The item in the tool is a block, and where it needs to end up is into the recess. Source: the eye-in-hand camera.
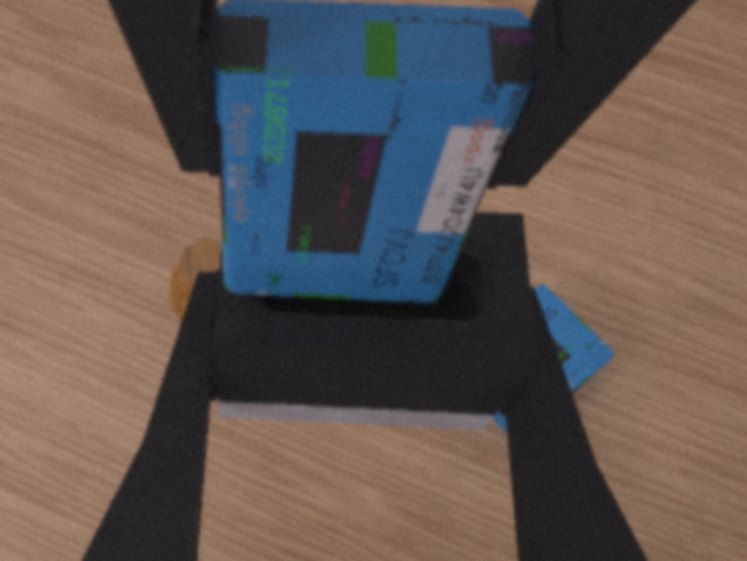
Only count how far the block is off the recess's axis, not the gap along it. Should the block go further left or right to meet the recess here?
right

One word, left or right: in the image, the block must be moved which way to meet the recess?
right

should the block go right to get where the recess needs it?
yes

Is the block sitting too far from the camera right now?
No

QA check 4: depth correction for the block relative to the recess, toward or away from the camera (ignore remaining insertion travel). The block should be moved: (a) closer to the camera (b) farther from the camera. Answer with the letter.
b

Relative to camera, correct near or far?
Far
